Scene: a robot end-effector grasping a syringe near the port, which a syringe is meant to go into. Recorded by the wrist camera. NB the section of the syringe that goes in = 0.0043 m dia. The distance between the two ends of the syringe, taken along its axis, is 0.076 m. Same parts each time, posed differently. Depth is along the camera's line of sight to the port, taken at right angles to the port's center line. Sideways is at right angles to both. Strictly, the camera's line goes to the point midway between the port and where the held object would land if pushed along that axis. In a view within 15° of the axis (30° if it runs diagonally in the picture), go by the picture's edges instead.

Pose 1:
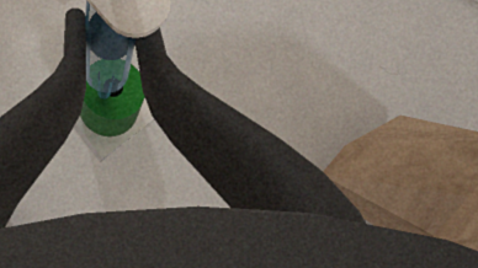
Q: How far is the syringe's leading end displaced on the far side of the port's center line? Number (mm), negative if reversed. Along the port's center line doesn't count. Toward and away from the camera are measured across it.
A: -2.3
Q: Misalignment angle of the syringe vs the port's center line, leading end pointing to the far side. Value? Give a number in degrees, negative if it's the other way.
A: 3
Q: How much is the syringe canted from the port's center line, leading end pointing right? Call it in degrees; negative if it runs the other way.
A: 1
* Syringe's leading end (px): (103, 92)

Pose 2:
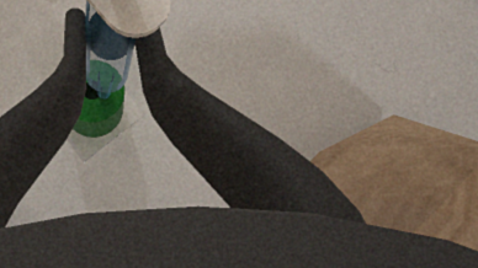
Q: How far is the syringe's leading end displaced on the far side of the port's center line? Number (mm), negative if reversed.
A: -1.2
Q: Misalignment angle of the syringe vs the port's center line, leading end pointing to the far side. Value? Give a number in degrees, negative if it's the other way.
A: 0
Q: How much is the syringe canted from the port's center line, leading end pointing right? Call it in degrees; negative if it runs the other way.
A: -2
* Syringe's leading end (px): (103, 92)

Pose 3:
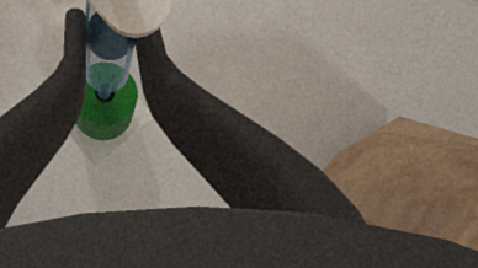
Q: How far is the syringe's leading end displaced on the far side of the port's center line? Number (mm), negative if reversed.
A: -0.1
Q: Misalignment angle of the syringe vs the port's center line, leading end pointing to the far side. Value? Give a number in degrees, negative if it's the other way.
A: 0
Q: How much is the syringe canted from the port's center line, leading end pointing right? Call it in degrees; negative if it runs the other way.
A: 0
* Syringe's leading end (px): (104, 92)

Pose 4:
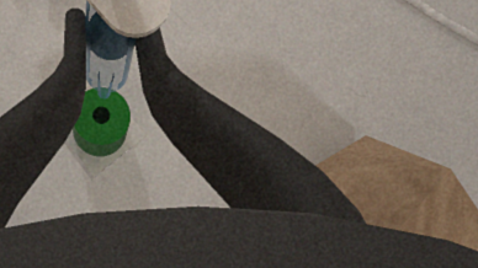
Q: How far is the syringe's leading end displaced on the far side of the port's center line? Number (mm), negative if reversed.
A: 0.0
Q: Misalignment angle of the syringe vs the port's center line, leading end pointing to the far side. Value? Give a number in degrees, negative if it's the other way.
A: 0
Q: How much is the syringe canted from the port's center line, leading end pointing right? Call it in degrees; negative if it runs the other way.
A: 0
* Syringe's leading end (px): (103, 92)

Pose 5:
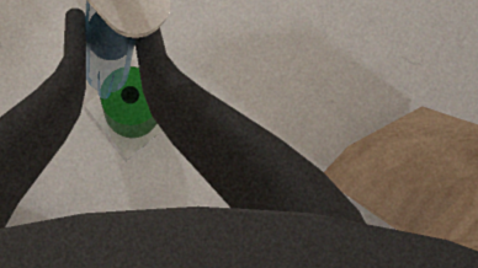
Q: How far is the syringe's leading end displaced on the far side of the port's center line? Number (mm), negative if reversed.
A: -2.4
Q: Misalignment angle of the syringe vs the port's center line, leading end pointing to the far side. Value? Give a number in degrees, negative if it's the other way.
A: 0
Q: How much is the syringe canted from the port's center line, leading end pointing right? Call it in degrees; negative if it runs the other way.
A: -7
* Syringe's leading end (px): (104, 92)

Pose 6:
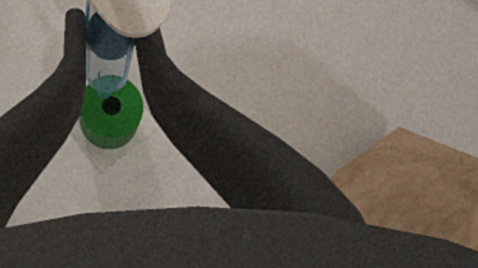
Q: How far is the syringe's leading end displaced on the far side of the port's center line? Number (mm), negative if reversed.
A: 1.6
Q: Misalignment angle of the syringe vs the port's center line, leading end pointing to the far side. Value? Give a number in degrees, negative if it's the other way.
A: -2
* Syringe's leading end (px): (103, 92)

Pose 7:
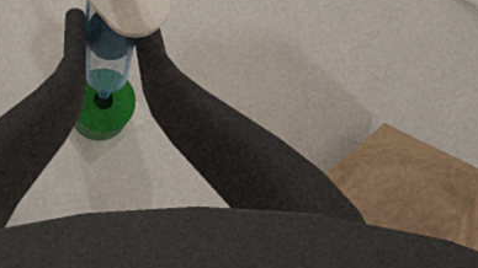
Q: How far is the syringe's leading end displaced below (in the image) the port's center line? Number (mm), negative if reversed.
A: -1.3
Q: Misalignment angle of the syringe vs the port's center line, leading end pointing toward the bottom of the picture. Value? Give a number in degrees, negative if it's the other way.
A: 6
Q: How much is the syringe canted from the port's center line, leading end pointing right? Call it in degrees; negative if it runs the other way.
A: 3
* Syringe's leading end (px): (103, 92)

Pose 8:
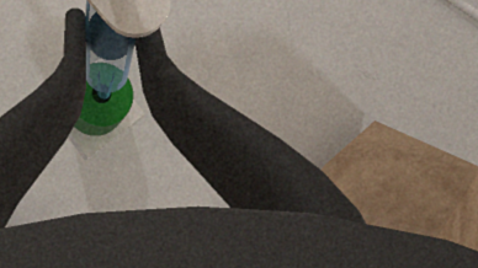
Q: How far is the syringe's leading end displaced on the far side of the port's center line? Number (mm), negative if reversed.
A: -0.1
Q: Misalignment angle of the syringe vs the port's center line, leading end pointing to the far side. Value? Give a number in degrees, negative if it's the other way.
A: -2
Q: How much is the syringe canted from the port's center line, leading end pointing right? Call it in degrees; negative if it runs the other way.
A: 7
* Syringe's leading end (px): (103, 92)
